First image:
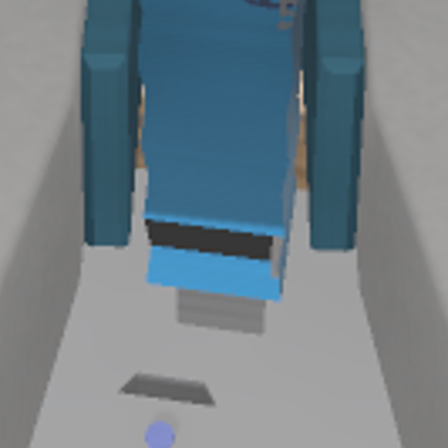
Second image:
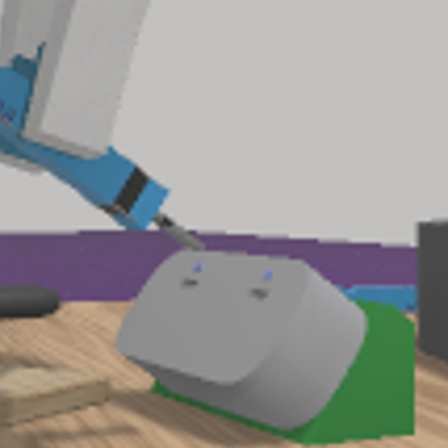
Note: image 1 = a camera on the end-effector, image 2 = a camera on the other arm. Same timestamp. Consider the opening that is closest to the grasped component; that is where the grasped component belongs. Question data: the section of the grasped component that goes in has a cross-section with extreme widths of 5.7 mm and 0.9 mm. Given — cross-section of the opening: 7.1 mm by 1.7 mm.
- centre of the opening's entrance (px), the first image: [168, 388]
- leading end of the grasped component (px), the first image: [221, 323]
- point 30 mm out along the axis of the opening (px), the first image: [162, 165]
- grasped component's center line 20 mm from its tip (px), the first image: [224, 155]
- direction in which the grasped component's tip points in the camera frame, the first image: [-0.01, 0.70, 0.71]
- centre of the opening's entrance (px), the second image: [257, 293]
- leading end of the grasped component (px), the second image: [197, 248]
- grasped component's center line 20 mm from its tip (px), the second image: [107, 180]
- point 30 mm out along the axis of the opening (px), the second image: [126, 189]
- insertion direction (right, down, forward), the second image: [0.73, 0.59, 0.35]
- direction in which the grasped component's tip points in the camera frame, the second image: [0.74, 0.57, 0.36]
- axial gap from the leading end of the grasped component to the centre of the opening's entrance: 12 mm
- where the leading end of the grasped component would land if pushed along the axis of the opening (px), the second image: [248, 289]
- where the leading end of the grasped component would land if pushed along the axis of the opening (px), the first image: [220, 404]
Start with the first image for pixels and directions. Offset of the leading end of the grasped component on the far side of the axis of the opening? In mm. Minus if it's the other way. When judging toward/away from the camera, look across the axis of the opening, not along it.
-1
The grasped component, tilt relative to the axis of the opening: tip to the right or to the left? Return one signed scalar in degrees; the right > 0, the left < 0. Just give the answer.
0
